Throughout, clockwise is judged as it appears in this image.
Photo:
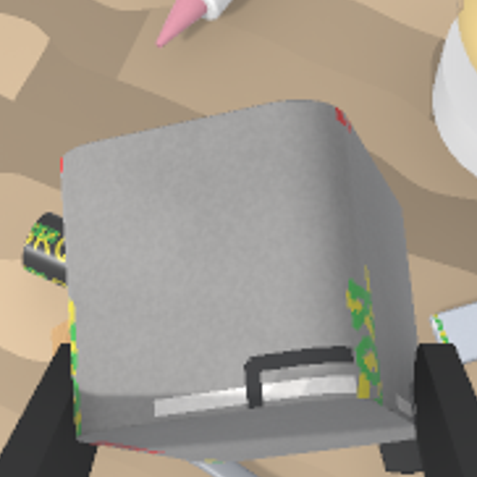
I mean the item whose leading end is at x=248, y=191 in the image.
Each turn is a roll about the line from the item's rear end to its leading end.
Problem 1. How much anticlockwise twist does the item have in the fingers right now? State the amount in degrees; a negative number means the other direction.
17

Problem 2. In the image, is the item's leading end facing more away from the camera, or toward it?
Away

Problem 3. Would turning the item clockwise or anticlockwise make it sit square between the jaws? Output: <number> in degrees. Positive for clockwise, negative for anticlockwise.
17
